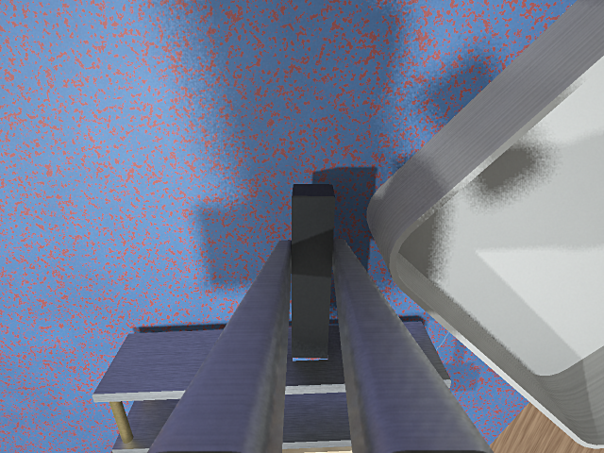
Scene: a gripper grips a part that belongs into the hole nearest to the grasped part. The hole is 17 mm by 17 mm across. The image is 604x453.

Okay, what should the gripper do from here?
Tilt the part's tail end 3° left, pivoting on its tip. Twist it 2° counterclockwise, as seen from its tail end. Then push it straight in.
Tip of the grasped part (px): [309, 346]
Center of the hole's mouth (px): [309, 347]
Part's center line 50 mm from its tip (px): [311, 256]
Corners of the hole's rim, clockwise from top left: [292, 336], [325, 335], [328, 359], [292, 360]
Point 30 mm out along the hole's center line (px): [307, 296]
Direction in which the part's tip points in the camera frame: [-0.01, 0.91, 0.41]
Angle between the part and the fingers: 91°
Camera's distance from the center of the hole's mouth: 19.3 cm
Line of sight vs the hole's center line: 48°

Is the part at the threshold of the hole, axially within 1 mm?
Yes
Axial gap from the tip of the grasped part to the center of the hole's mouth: 1 mm
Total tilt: 3°
